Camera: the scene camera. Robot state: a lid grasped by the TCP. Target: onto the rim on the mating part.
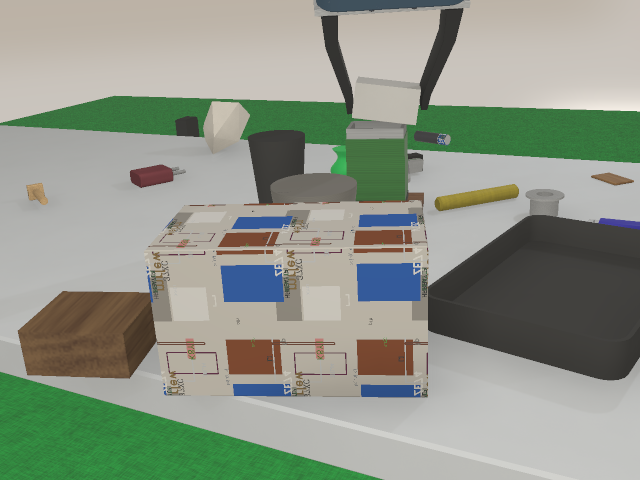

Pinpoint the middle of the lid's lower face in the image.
(384, 117)

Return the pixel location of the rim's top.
(376, 124)

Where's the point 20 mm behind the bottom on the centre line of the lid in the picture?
(386, 95)

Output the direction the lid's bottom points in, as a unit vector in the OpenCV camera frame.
[-0.09, 0.93, 0.35]

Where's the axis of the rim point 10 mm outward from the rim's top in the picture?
(376, 113)

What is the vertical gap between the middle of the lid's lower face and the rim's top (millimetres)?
6.7

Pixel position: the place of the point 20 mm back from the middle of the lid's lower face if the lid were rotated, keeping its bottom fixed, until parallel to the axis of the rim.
(383, 95)

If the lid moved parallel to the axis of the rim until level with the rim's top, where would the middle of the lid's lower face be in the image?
(384, 124)

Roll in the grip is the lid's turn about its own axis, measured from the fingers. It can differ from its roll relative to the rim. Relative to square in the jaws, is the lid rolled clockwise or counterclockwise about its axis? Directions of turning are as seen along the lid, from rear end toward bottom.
clockwise

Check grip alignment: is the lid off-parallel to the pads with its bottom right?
no

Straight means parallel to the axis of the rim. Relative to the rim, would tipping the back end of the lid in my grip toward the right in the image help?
No

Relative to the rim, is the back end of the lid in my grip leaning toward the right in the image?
Yes

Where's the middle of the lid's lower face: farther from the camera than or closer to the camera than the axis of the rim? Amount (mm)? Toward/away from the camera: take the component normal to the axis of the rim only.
Hard to tell from this view: somewhere between 4.0 mm closer and 15.0 mm farther. A closer look or another angle would help.
